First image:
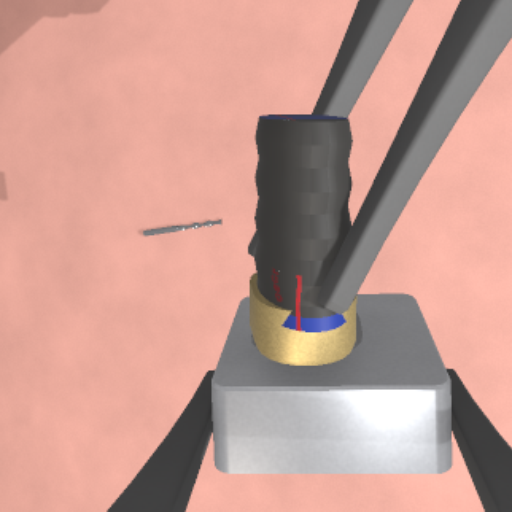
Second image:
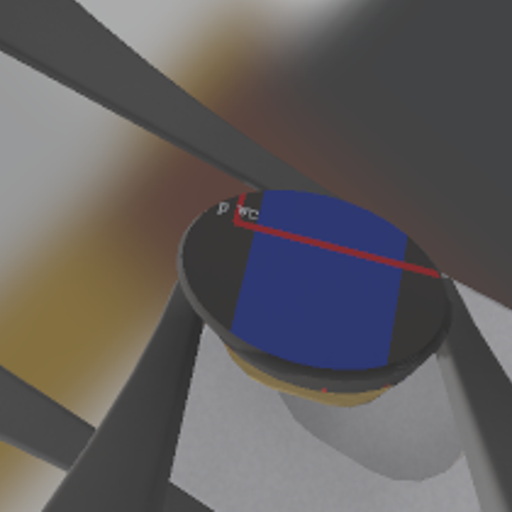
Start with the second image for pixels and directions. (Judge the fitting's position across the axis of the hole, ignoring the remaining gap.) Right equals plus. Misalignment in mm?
-8.9 mm
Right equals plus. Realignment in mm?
8.9 mm
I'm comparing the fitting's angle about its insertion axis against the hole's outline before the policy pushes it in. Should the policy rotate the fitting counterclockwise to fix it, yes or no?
No.
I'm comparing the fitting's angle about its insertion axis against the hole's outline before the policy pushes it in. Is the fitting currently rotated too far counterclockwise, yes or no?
Yes.
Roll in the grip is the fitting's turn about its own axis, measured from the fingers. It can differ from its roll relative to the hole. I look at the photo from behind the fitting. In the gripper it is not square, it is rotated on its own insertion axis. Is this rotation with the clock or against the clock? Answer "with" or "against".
with
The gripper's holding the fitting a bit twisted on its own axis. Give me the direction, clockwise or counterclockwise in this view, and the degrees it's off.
Clockwise, 14.6°
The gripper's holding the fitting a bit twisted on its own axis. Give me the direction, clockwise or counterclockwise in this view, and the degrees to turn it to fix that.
Counterclockwise, 14.6°
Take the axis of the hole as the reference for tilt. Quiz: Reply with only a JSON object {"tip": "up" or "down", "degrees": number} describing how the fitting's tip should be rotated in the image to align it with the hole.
{"tip": "down", "degrees": 2.4}
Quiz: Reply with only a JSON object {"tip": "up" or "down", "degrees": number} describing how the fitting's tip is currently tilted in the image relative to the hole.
{"tip": "up", "degrees": 2.4}
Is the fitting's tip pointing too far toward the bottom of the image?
No
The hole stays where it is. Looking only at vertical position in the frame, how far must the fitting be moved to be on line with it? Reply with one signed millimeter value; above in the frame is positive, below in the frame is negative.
-6.0 mm
